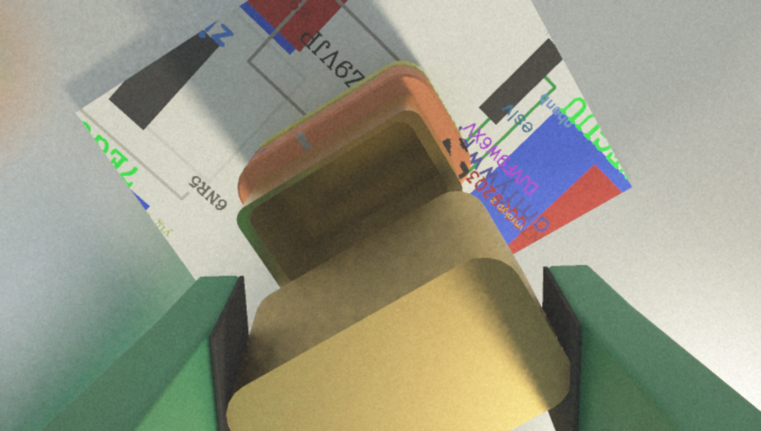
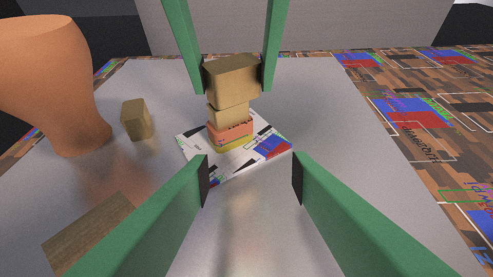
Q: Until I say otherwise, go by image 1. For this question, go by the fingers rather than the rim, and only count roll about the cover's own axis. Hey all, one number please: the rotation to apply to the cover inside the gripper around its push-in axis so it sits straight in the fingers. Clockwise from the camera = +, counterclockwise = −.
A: 29.2°
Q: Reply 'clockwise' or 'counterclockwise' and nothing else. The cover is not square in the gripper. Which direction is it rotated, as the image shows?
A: counterclockwise
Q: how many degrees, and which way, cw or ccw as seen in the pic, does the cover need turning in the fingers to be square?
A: 29.2° cw
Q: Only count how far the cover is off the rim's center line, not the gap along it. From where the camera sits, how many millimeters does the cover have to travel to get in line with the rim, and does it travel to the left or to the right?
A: 8 mm, to the left
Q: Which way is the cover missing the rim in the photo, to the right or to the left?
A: It's missing it to the right.
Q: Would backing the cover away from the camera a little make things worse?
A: Yes
